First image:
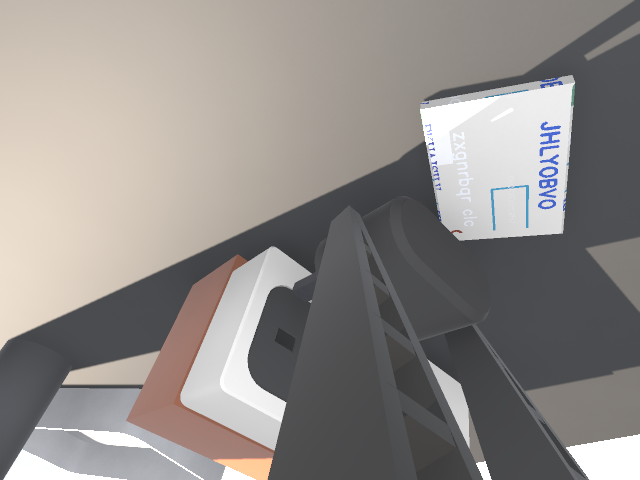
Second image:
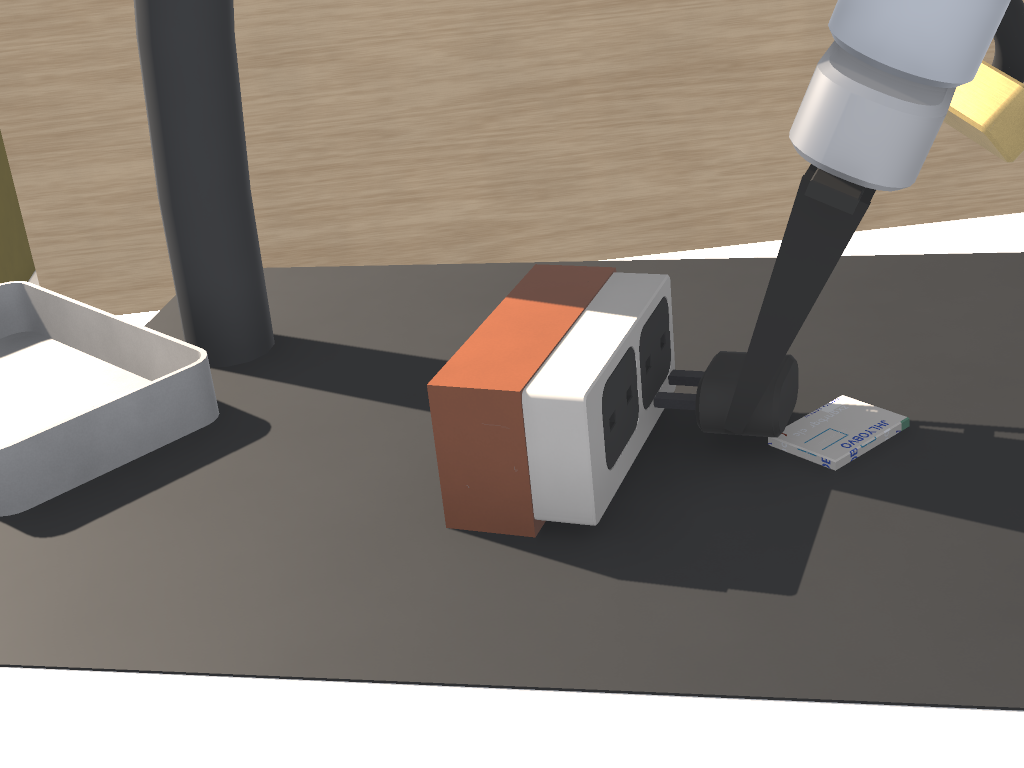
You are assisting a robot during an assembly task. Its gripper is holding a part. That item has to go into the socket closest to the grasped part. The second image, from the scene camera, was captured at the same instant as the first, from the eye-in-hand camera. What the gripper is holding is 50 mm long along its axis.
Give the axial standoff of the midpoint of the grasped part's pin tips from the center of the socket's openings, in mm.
1.6

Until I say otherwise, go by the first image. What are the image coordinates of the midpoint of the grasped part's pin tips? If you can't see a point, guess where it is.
[322, 310]

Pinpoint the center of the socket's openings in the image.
[312, 355]

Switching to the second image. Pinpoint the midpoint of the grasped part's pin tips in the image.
[662, 388]

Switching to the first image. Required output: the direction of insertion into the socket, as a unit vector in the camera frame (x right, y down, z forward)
[-0.67, 0.40, 0.63]

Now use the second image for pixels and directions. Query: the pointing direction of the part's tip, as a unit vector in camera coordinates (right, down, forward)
[-0.93, -0.06, 0.36]

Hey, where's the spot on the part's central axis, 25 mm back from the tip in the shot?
[724, 391]

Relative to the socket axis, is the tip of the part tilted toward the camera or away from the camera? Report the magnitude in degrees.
1° away

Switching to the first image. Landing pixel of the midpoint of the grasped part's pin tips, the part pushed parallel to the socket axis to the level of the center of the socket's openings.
[319, 312]

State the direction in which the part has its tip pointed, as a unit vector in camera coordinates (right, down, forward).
[-0.67, 0.39, 0.63]

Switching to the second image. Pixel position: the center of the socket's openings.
[655, 352]

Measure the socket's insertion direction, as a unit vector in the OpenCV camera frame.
[-0.93, -0.07, 0.35]

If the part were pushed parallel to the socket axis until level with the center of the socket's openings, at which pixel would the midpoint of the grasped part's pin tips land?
[658, 387]

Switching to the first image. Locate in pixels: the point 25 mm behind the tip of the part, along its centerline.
[377, 287]

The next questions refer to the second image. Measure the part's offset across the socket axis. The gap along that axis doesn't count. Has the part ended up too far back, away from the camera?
Yes

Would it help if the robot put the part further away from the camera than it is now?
No

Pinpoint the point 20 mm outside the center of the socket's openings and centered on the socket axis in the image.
[705, 355]

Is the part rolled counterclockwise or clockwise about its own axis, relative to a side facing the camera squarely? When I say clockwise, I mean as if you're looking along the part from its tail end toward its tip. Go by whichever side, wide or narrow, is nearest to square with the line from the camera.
Counterclockwise

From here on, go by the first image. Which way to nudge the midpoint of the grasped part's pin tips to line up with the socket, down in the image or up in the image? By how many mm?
12.2 mm down

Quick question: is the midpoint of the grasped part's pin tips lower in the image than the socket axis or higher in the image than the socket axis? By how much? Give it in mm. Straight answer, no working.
12.2 mm higher
